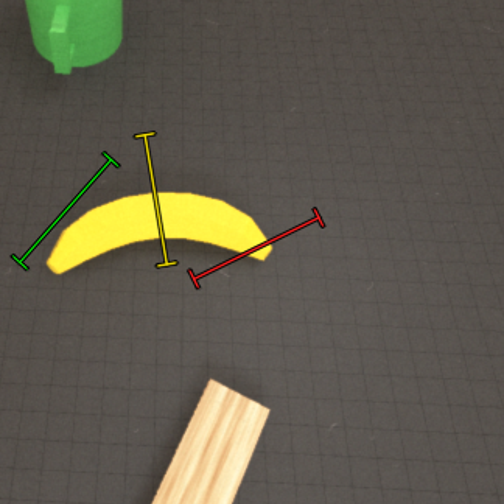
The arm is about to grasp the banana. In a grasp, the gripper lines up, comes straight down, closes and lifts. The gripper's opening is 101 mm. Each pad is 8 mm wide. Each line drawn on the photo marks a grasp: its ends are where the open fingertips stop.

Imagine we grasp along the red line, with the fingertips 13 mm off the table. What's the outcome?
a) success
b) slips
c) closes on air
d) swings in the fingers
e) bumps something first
b
